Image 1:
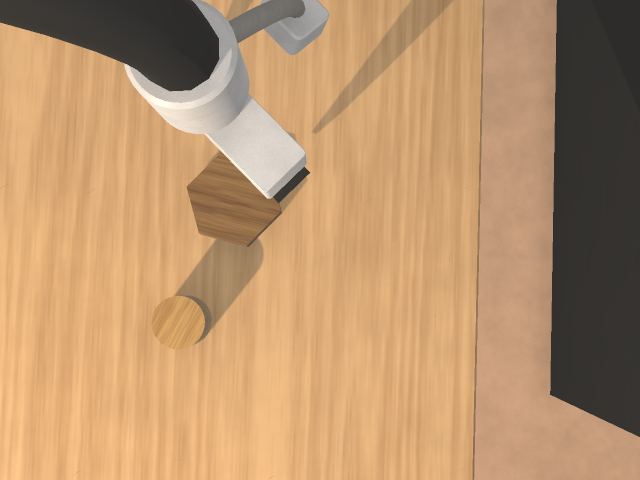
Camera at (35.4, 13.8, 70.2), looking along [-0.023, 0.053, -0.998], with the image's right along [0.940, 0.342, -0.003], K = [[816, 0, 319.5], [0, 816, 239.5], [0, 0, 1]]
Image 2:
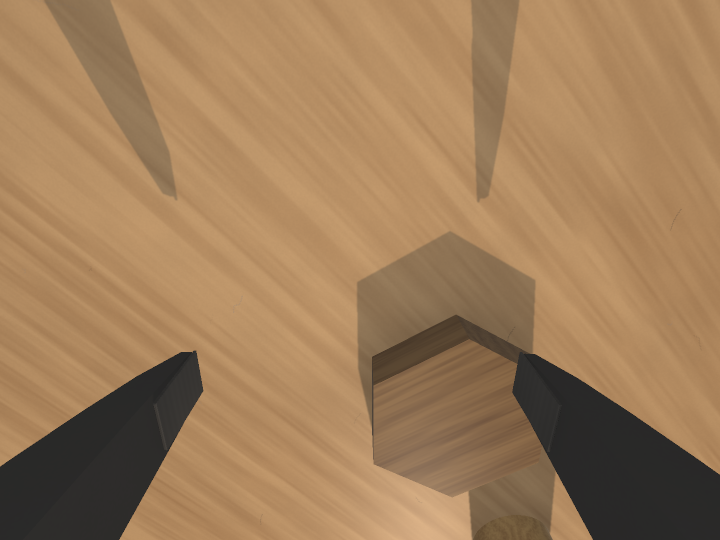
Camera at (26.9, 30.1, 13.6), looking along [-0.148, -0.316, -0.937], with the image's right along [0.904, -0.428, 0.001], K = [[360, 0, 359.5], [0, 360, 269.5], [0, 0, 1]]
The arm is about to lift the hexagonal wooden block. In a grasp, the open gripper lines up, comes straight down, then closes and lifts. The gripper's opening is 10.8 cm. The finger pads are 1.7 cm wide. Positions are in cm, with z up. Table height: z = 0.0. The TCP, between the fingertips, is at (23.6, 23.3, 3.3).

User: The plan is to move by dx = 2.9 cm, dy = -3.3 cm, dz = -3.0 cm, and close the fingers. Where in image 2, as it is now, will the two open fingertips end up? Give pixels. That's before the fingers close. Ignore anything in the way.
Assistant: (328, 362) and (574, 363)

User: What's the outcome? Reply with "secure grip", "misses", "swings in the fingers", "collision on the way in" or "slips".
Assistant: secure grip

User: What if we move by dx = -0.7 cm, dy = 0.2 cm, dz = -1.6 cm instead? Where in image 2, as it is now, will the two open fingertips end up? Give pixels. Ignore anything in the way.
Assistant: (198, 347) and (479, 349)

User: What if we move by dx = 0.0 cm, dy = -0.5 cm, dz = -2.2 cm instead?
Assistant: (230, 347) and (497, 348)
